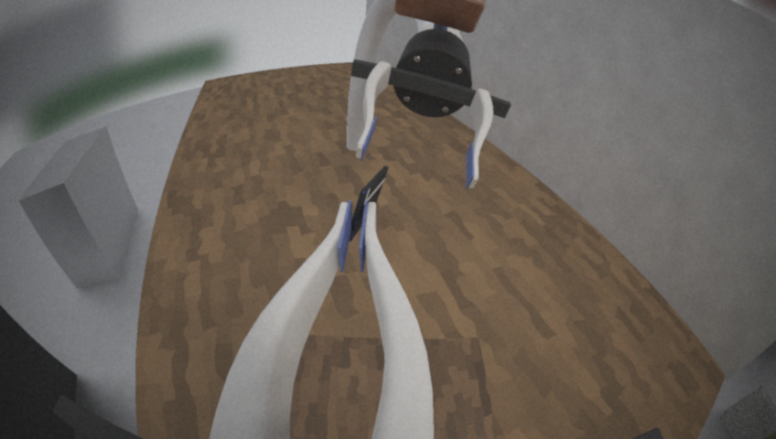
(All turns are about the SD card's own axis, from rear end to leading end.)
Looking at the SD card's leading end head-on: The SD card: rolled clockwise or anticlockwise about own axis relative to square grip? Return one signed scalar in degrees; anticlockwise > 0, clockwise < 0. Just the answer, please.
18.1
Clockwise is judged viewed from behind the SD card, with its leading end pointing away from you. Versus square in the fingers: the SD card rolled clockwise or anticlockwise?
clockwise
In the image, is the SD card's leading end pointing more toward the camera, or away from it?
away
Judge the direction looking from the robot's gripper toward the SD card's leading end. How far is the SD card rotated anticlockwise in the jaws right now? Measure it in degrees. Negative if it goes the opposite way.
-18.1
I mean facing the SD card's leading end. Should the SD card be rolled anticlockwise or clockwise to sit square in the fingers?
clockwise
